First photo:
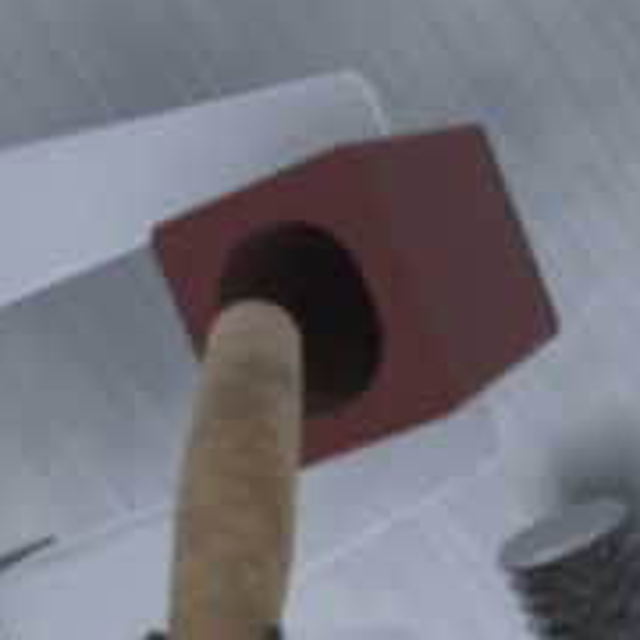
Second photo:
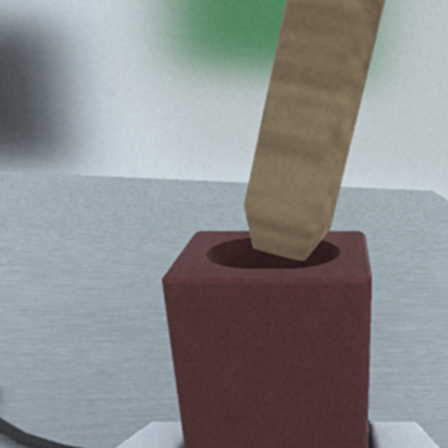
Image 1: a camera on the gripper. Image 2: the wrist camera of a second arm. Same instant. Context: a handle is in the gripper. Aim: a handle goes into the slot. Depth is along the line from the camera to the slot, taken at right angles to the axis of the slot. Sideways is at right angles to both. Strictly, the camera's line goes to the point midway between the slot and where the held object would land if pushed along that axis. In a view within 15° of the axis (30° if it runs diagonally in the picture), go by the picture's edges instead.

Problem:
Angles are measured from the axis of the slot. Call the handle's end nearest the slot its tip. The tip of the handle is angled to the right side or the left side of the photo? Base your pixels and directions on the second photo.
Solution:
It is angled to the left side.
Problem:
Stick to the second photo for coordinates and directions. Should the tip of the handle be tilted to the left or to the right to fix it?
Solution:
The tip should be tilted to the right.
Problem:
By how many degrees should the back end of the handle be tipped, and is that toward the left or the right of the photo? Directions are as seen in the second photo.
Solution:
15.3°, toward the left.
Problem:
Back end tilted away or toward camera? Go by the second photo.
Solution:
away
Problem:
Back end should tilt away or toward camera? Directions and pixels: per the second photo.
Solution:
toward
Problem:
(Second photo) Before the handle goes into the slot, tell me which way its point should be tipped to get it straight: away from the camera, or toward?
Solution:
Away
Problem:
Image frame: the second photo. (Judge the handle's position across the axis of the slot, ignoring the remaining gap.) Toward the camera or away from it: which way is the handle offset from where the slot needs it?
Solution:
Toward
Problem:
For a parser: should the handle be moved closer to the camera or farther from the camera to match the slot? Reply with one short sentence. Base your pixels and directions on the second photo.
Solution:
It should be moved farther from the camera.
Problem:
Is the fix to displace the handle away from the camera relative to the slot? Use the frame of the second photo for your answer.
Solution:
Yes
